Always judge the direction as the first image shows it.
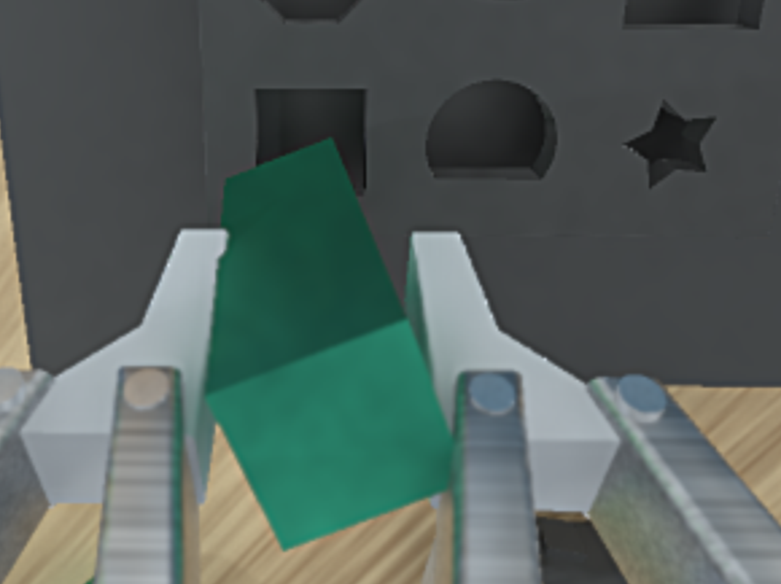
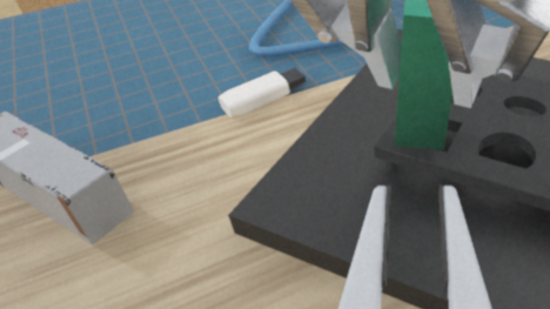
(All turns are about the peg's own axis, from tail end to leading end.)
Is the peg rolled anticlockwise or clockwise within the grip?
Anticlockwise
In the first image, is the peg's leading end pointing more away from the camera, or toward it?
Away
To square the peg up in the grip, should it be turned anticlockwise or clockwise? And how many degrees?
20.9° clockwise
